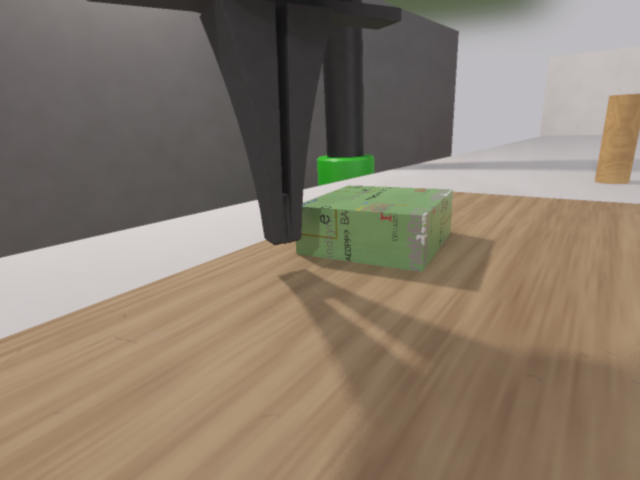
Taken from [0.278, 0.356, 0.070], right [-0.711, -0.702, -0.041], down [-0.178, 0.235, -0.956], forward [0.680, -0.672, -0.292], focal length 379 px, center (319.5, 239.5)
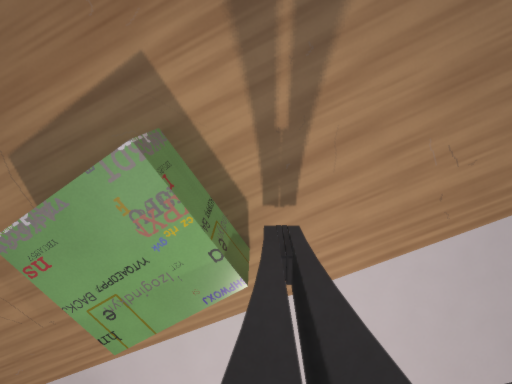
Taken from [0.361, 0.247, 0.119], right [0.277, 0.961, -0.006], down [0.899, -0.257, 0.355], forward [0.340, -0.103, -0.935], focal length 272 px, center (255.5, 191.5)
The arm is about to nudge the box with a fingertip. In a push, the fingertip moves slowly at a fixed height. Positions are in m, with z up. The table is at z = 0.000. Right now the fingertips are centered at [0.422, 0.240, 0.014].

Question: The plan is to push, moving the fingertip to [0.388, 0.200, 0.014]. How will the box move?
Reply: It slides, and turns counterclockwise by about 20° (seen from above).

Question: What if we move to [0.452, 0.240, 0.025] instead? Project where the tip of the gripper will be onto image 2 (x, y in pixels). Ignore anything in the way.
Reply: [299, 305]

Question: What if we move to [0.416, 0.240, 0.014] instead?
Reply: [277, 225]
